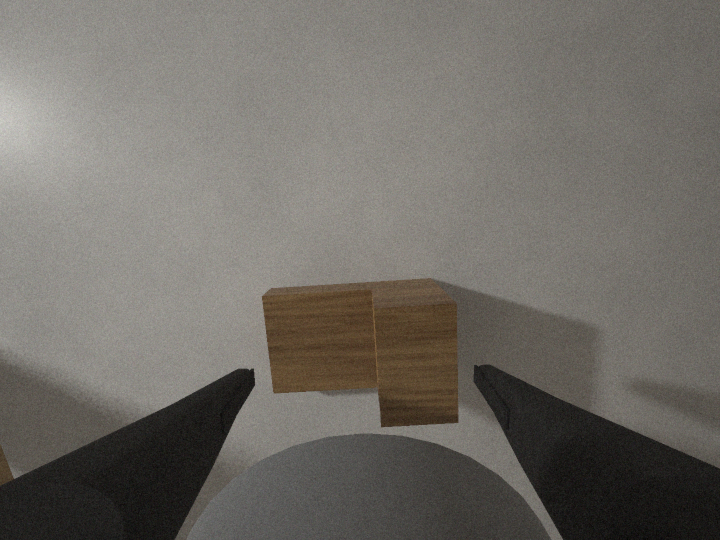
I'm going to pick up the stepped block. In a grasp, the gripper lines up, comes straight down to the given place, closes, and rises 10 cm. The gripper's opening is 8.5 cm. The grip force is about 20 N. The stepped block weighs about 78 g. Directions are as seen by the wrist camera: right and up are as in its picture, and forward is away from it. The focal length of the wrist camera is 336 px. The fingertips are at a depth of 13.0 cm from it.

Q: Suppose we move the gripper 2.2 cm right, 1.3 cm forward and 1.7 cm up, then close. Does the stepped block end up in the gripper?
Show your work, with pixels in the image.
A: Open fingertips: (315, 327) and (515, 323)
Their height above the table: 3.9 cm
Way in: clear.
The fingers overlap it by 1.0 cm from their tips.
Width at the pads: 3.1 cm
Once gripped, the pads press on it head-on.
Weight: about 78 g
Center of mass: (375, 340), 2.2 cm horizontally from the middle of where it's gripped
The pads can hold that.
Answer: Yes.
